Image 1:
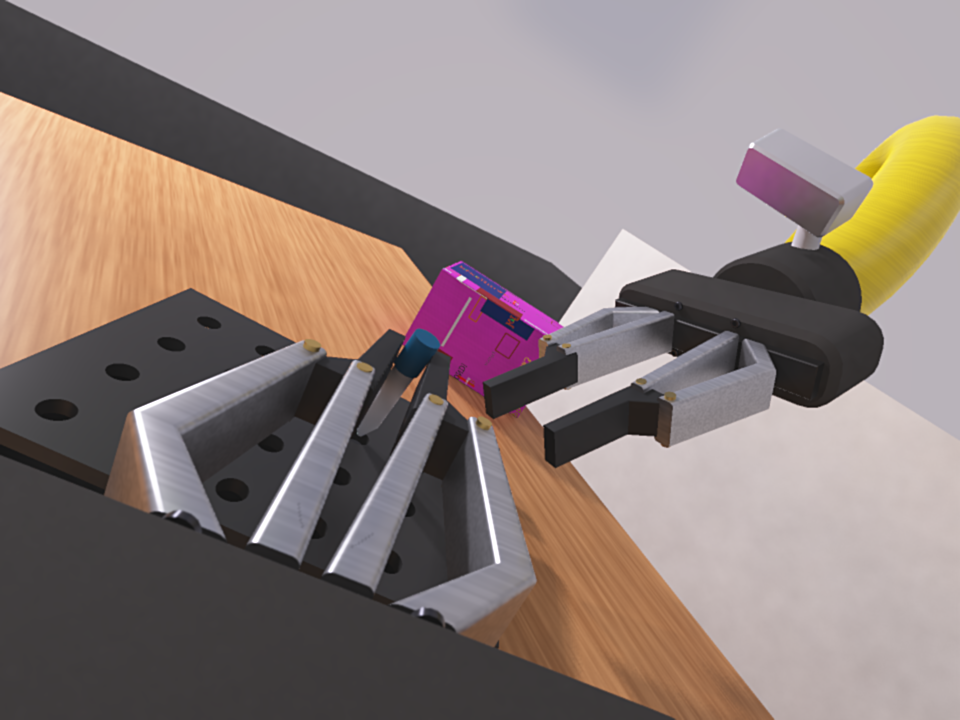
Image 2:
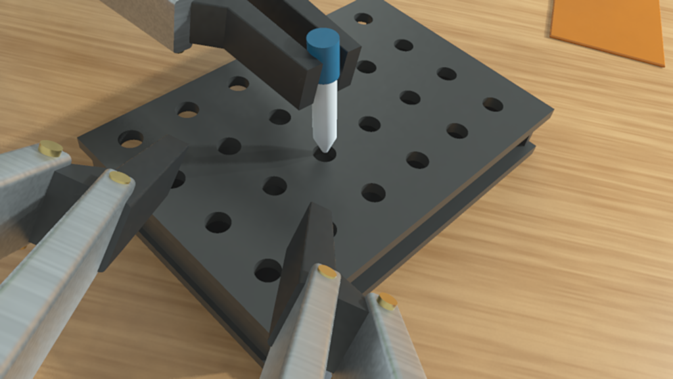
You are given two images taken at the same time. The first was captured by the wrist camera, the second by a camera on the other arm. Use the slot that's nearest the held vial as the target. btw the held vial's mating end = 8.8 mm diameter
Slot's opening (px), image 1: [358, 436]
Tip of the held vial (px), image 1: [359, 434]
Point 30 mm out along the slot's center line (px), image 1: [391, 378]
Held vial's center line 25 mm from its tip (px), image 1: [390, 390]
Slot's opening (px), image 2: [324, 153]
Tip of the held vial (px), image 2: [325, 150]
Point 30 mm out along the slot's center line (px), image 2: [333, 93]
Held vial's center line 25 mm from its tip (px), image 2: [324, 101]
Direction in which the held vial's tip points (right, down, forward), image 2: [0.00, 0.65, 0.76]
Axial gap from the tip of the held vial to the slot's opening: 1 mm
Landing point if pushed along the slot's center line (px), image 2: [324, 153]
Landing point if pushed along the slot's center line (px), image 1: [358, 436]

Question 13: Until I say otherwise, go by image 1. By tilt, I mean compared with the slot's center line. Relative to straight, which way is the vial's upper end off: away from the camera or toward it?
Its upper end is off toward the camera.

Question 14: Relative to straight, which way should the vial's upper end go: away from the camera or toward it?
Its upper end should go away from the camera.

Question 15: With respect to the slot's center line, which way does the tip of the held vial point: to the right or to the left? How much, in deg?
5 degrees left
